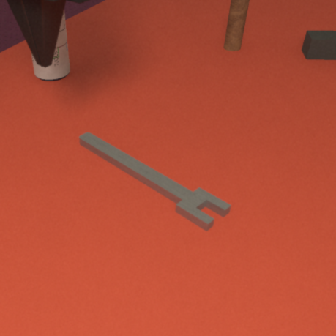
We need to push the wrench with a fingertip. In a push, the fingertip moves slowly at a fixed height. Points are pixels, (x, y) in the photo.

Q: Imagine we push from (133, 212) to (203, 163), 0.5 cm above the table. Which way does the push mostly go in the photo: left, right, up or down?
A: right

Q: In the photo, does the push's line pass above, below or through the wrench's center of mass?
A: Below it

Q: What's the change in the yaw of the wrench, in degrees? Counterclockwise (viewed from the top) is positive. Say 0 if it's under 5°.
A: 36
